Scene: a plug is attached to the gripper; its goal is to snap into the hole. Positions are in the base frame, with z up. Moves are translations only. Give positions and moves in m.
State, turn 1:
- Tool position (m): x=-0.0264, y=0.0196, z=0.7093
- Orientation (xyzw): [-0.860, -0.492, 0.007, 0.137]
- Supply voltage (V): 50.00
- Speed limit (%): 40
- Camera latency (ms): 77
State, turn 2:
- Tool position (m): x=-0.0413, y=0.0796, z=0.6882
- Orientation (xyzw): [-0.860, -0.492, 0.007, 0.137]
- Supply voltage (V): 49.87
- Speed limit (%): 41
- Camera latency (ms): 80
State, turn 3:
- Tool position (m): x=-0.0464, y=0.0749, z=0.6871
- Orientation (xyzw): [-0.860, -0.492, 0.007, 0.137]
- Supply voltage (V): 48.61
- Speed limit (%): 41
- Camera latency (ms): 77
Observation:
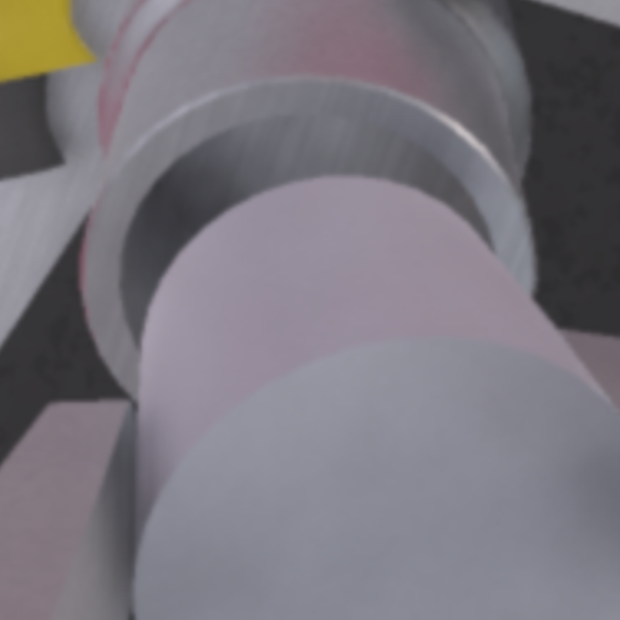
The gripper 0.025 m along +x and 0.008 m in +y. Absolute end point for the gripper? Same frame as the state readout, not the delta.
x=-0.0214, y=0.0829, z=0.6871
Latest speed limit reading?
41%
